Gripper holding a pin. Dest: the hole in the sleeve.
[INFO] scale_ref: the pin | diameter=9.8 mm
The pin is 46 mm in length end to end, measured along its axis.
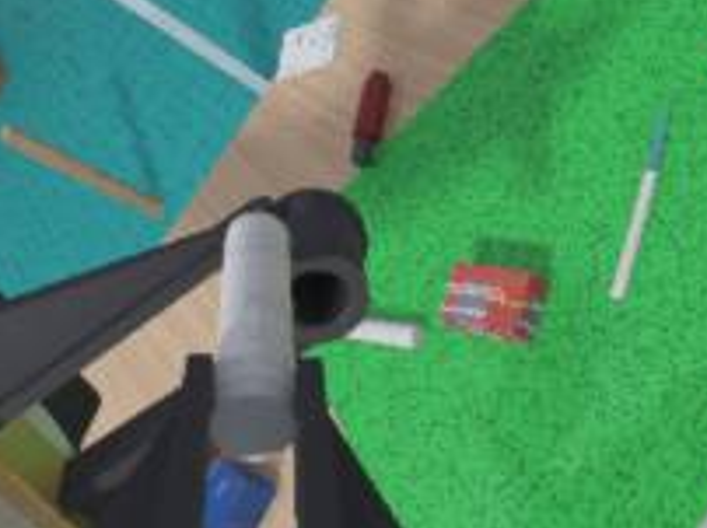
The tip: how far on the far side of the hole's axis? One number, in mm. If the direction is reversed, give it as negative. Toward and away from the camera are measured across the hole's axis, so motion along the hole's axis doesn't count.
-12
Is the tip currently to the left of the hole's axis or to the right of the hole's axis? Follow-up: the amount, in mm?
Left, 9 mm
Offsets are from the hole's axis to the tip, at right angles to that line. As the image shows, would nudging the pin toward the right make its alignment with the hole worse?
No
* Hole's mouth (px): x=317, y=300
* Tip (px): x=257, y=240
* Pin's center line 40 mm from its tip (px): x=253, y=395
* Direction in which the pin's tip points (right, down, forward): [0.02, -0.42, 0.91]
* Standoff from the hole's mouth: 0 mm
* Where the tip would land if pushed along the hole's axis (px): x=257, y=239
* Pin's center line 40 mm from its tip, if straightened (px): x=253, y=395
